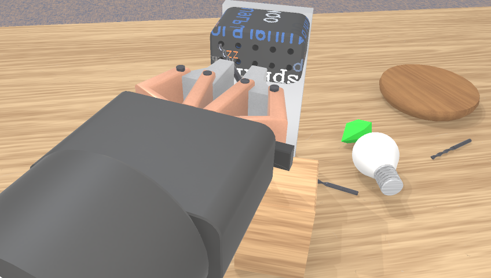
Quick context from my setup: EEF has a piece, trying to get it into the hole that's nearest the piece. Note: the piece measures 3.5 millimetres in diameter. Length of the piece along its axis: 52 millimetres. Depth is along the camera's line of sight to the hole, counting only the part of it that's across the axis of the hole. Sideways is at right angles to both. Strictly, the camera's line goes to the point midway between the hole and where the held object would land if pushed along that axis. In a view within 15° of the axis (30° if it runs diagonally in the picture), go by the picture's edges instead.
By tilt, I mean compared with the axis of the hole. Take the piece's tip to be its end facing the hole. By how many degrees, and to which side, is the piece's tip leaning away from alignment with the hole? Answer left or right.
25 degrees, left
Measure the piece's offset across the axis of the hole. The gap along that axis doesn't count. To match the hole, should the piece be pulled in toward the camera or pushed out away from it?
Pushed out
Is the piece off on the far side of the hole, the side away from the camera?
No
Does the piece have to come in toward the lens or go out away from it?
out
